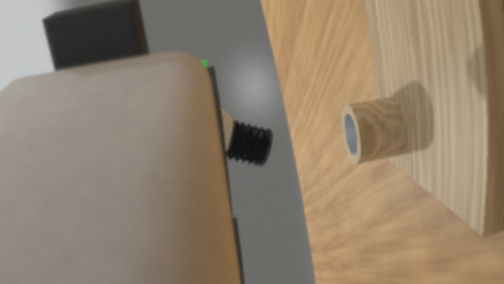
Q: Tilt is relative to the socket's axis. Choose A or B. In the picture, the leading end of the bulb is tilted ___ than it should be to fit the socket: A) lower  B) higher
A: A
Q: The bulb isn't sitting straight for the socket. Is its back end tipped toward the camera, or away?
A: Toward
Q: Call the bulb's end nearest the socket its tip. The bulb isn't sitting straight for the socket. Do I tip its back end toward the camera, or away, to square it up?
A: Away
